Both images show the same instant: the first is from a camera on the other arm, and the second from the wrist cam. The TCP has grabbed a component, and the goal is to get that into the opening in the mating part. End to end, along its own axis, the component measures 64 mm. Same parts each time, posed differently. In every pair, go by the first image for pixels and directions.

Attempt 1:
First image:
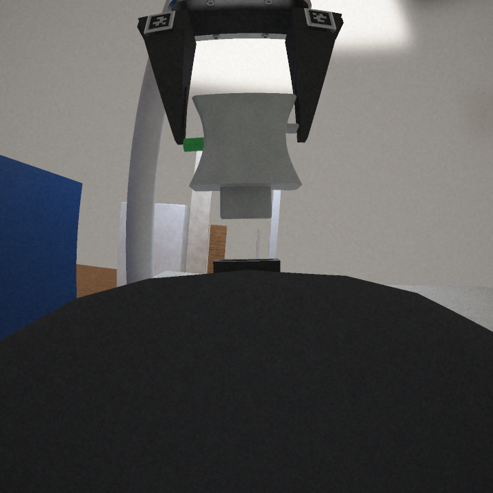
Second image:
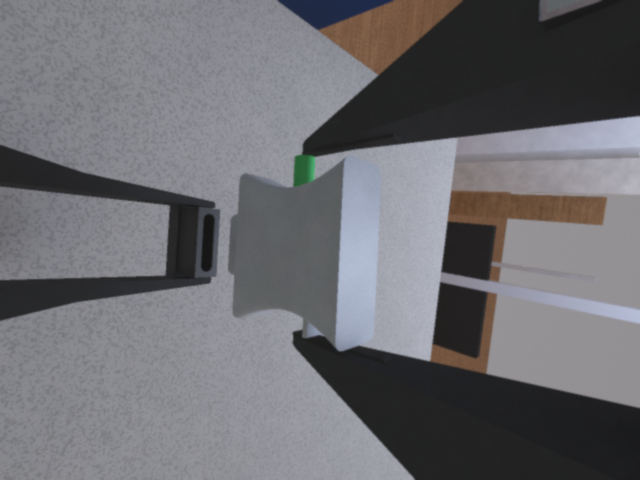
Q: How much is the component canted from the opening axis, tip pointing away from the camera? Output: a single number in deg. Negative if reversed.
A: 0
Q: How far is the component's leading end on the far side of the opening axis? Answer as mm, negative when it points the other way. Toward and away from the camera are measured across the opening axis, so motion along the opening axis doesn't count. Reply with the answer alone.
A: 0.0
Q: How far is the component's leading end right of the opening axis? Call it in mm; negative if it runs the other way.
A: 0.0
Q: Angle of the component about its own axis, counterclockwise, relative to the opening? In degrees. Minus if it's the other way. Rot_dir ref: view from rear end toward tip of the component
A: 0
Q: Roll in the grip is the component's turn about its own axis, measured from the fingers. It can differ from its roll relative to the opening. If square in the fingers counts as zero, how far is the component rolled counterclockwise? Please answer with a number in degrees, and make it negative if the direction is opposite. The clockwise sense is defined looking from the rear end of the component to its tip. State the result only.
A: 0

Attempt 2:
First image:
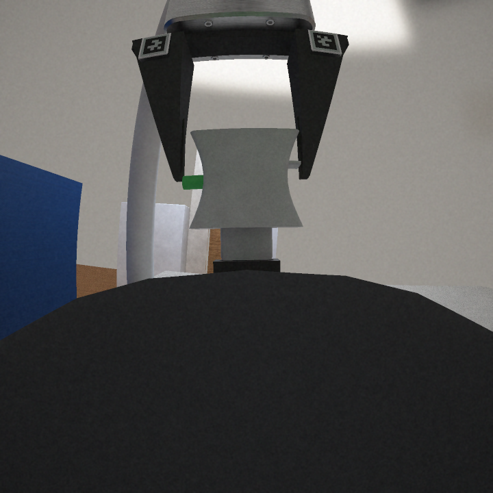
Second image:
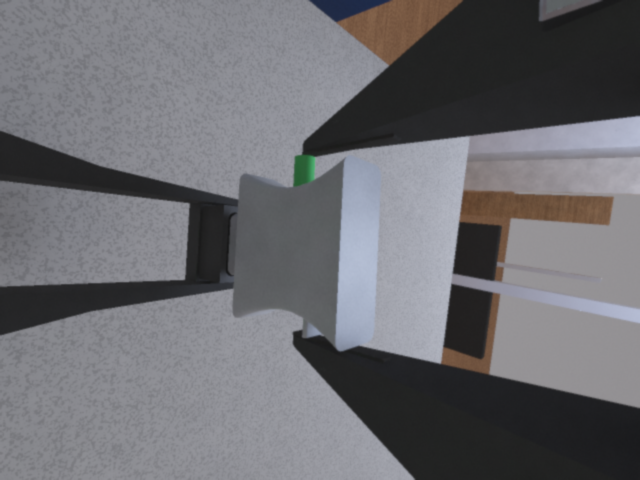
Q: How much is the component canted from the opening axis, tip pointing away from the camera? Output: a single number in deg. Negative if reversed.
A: 0
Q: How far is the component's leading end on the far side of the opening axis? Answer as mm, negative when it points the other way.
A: 0.0
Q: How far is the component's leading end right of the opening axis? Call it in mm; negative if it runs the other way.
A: 0.1
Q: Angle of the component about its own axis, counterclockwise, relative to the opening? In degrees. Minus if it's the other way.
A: 0
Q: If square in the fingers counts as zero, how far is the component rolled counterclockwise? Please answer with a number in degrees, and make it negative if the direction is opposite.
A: 0

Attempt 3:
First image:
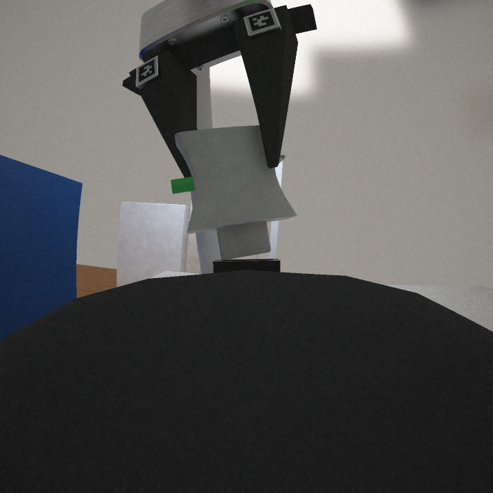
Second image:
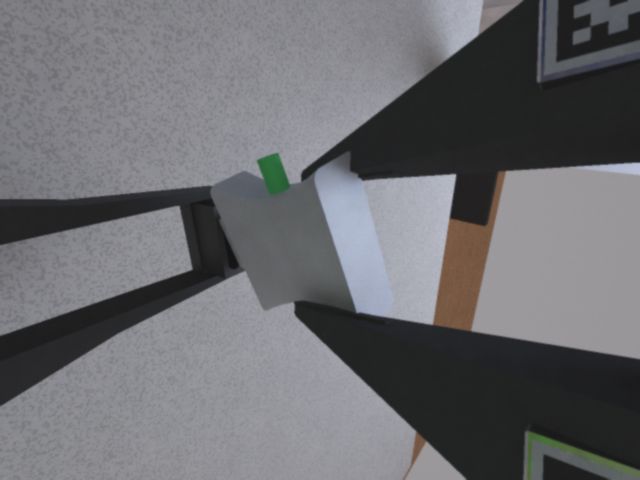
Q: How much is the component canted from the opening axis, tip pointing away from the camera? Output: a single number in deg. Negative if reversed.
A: -2
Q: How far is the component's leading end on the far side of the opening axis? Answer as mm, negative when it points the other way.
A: 0.0
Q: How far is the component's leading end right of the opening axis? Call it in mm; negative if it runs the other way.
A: 0.1
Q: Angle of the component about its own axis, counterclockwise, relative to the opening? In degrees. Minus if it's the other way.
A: 12
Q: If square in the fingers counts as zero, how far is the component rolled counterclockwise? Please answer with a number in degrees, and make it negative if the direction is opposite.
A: 31
